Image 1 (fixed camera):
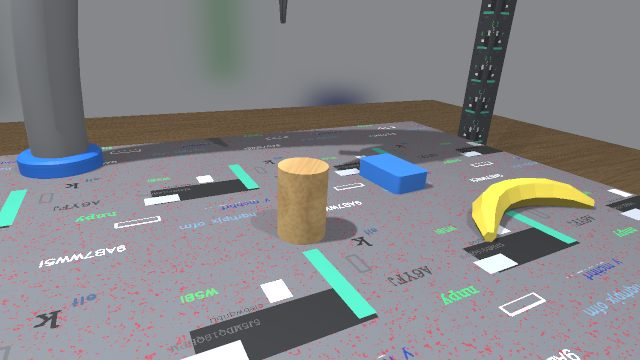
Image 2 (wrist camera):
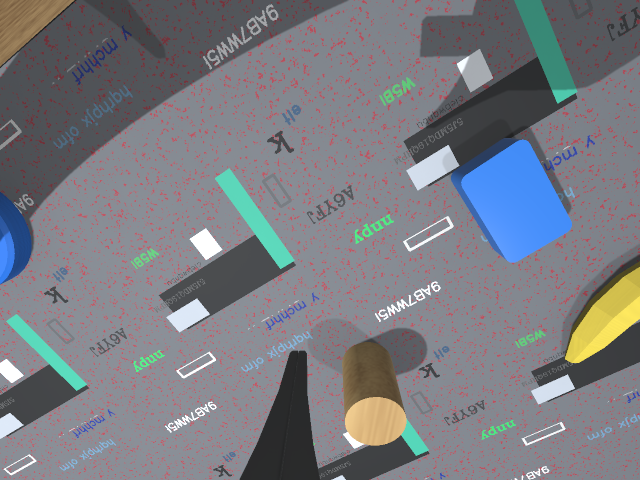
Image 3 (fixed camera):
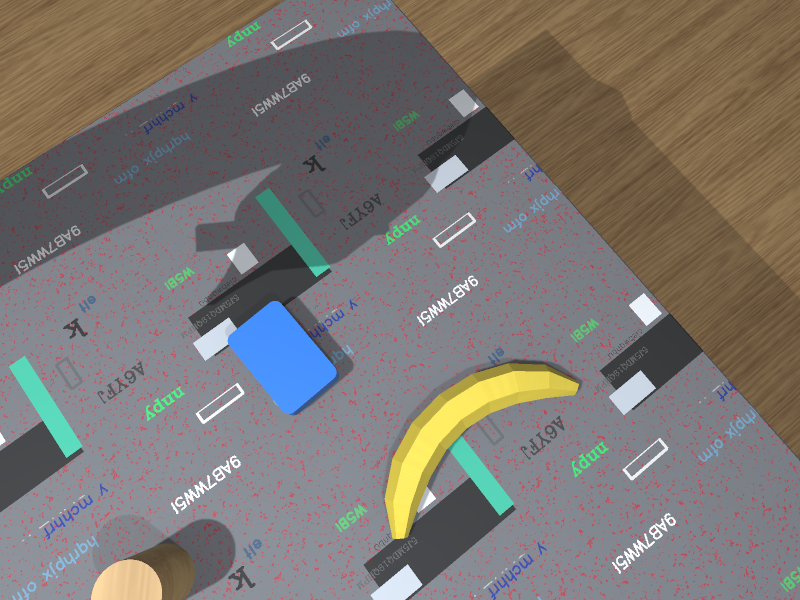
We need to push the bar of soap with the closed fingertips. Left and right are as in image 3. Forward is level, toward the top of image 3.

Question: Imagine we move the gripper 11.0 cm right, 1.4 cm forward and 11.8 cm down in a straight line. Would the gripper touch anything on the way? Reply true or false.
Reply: false
